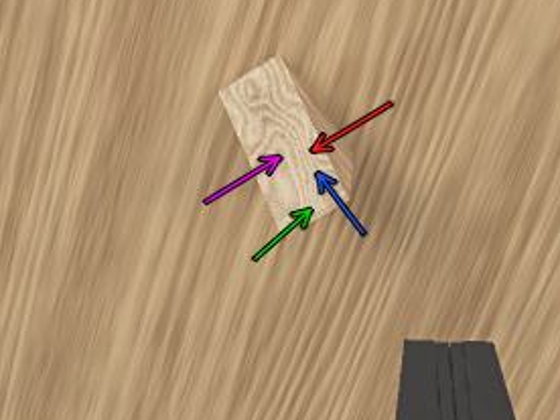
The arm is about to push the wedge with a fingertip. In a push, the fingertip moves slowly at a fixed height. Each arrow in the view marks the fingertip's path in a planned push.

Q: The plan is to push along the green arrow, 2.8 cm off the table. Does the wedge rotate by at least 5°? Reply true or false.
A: true
